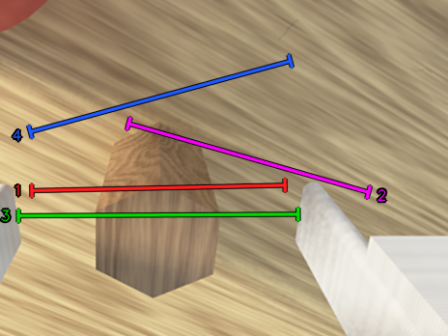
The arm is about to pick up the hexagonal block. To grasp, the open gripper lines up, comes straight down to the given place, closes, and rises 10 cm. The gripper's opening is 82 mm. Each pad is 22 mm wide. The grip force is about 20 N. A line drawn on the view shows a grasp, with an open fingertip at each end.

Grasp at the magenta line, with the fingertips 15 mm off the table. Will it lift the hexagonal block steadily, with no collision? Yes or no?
No
